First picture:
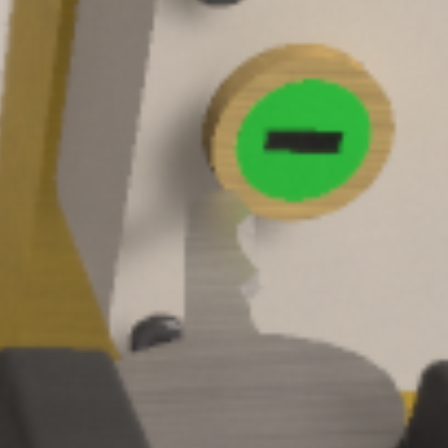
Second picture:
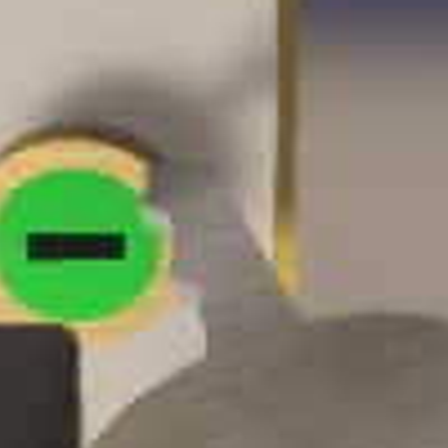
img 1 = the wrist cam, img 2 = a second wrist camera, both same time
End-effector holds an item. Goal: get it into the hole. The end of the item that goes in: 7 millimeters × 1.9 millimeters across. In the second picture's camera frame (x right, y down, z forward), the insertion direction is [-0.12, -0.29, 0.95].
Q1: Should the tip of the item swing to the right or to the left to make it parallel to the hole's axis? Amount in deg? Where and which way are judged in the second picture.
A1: Right, 14 deg

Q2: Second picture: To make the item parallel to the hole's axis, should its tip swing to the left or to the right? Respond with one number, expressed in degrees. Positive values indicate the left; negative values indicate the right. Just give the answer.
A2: -14

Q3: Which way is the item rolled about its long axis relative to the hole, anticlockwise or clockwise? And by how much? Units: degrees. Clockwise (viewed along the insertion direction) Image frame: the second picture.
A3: Anticlockwise, 14 deg

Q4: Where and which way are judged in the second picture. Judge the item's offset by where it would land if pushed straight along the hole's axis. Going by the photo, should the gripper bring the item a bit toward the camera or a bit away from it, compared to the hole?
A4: A bit away from the camera, 7.7 mm.

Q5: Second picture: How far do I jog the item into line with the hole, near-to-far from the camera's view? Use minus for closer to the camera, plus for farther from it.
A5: +7.7 mm
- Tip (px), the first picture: [224, 198]
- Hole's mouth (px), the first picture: [303, 141]
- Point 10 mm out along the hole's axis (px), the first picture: [336, 184]
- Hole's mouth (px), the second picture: [75, 246]
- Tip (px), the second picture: [163, 173]
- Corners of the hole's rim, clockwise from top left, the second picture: [25, 232], [124, 231], [125, 260], [26, 260]
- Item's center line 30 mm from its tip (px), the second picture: [251, 353]
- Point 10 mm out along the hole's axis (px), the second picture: [58, 303]
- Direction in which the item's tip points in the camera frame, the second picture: [-0.35, -0.29, 0.89]
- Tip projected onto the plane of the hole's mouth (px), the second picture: [163, 171]
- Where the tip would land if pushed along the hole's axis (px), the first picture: [223, 196]

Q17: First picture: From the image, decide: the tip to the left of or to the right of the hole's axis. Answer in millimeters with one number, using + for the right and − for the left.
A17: -6.9

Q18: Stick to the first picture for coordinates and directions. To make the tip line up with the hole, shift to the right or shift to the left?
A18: Right
